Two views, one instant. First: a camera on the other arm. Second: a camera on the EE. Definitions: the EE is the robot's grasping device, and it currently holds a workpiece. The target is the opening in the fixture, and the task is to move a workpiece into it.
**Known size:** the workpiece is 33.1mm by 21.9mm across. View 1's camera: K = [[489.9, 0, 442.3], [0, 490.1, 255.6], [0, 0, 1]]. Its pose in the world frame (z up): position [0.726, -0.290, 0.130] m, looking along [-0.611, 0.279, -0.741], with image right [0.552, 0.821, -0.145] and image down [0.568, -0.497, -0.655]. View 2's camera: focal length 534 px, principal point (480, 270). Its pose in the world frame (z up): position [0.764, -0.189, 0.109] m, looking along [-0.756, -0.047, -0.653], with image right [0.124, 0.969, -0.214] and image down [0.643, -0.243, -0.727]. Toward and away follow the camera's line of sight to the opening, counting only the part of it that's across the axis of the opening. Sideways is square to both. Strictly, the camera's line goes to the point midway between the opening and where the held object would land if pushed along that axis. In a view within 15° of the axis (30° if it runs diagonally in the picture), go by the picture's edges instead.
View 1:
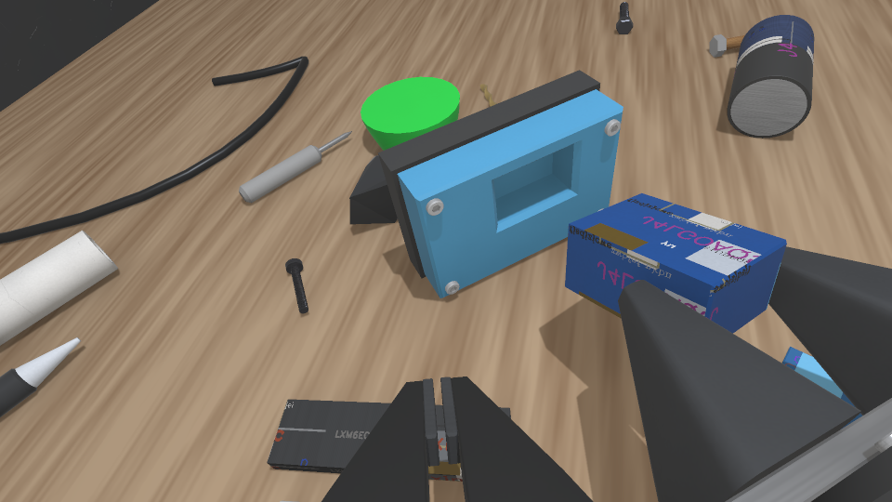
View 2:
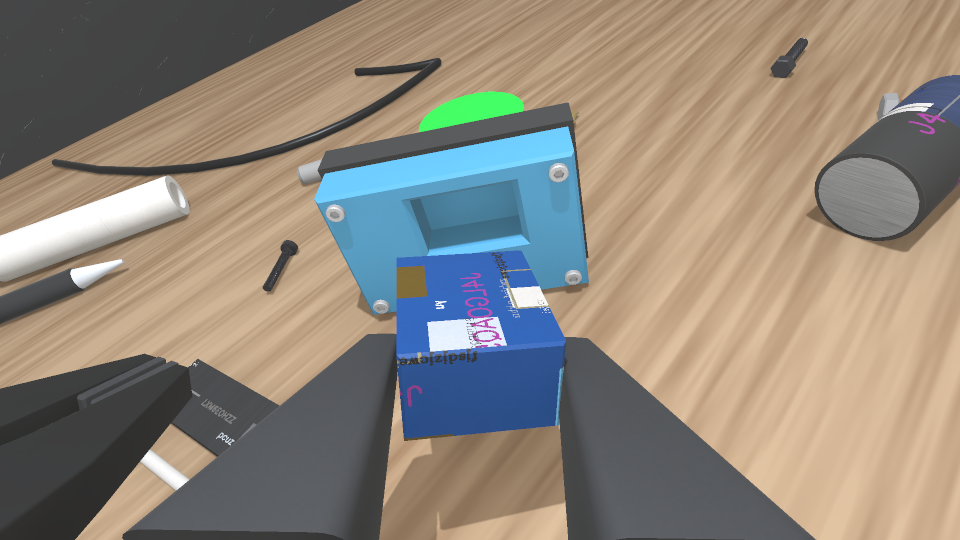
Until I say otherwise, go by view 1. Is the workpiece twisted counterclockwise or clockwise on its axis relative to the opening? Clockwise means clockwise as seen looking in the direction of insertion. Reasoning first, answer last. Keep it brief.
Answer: Across its leading end, its midline runs from (599, 266) to (605, 208)
Matched to the opening, that would run from (604, 263) to (599, 211)
So it's rolled about 13° clockwise
=> clockwise
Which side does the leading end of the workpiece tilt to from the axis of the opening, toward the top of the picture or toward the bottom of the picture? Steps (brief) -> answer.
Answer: Leading end at (602, 238)
30 mm back along its center line: (690, 276)
If it were straight, that would be at (671, 303)
The difference has a component of 32.4 px toward the top of the picture
At about 3.79 px/mm, that's 32.4 / 3.79 = 8.5 mm
Its tail end leans asin(8.5 / 30) = 16° that way, so its leading end points toward the bottom of the picture
=> down
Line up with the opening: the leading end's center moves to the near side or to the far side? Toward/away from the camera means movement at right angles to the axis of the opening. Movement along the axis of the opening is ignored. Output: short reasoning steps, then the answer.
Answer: View 1: leading end at (602, 238), opening at (537, 187)
View 2: leading end at (460, 289), opening at (467, 222)
Let g be the gap along the axis, d the offset away from view 1's camera, and s the offset downward in view 1
s ≈ -2.5 mm
In view 1 it looks 25.8 mm out along the axis: 0.78 g + 0.63 d + 0.01 s = 25.8
In view 2 it looks -1.4 mm across the axis (right is positive): 0.74 d - 0.68 s = -1.4
Solving: g = 36.5 mm, d = -4.2 mm
=> far side
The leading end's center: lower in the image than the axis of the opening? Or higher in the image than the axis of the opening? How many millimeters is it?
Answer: higher, 2.5 mm
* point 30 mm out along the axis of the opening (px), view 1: (588, 236)
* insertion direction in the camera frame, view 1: [-0.44, -0.63, 0.64]
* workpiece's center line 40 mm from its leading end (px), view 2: (480, 380)
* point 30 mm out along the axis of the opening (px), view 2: (465, 285)
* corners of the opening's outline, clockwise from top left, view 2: (408, 204), (512, 185), (523, 240), (428, 256)
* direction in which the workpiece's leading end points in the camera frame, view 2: [-0.14, -0.45, 0.88]
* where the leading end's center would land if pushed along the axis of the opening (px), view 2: (464, 210)
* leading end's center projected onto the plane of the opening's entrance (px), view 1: (537, 177)
